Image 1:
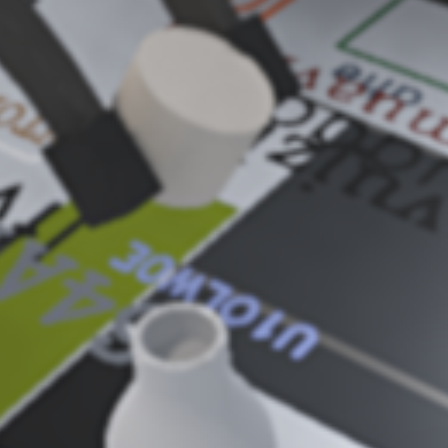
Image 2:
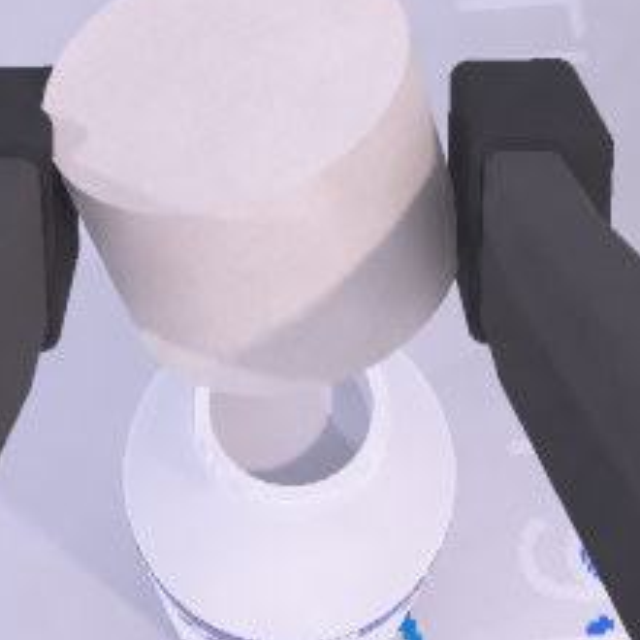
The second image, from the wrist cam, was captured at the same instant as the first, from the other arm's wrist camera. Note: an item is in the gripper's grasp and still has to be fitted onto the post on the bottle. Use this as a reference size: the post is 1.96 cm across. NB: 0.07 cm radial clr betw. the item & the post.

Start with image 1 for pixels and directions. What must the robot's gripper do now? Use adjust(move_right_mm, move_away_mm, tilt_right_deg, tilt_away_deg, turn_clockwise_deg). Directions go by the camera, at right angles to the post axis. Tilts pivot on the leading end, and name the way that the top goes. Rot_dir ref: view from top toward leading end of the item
adjust(-0.5, 0.5, -27, 8, 0)
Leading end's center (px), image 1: (162,154)
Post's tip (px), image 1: (179,334)
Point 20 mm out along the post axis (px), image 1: (171,261)
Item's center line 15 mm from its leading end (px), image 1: (195,98)
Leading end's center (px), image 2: (294,258)
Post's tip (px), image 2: (291,404)
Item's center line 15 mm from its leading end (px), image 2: (241,120)
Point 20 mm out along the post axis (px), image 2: (292,354)
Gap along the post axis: 47 mm
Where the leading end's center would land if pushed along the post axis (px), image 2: (291,397)
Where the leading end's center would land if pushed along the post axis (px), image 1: (181,336)
